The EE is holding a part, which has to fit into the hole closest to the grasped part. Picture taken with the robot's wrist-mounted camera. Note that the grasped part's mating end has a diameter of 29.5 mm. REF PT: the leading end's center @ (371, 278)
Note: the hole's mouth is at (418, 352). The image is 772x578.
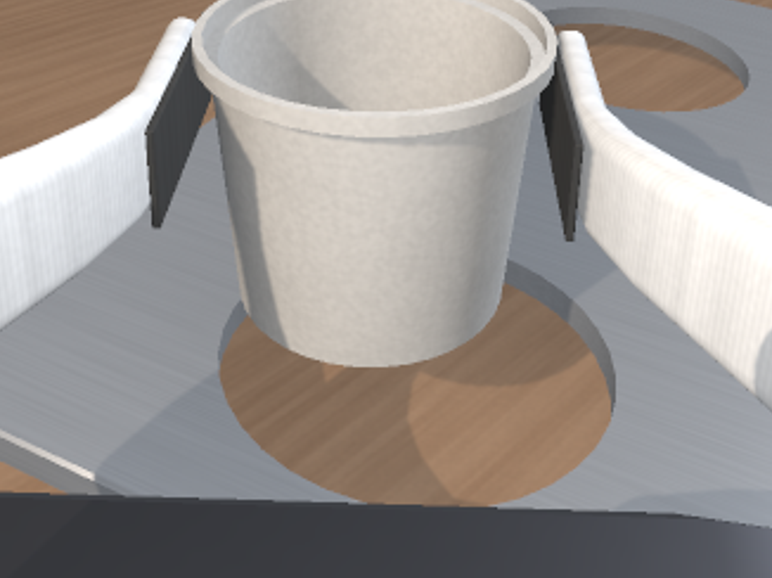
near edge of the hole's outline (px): (408, 509)
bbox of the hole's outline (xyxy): [218, 238, 614, 509]
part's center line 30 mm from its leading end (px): (375, 36)
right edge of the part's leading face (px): (501, 284)
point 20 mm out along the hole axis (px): (435, 197)
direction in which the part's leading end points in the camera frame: [-0.03, 0.92, 0.40]
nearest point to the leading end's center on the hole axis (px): (422, 318)
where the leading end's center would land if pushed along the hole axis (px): (368, 311)
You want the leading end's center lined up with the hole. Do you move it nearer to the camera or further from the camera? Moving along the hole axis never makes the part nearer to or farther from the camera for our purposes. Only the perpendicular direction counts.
nearer
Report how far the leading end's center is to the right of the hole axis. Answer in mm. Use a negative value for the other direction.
-6.0
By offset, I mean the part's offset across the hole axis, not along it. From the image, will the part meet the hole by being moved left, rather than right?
No
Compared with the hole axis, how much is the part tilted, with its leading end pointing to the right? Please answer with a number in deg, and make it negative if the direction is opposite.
3
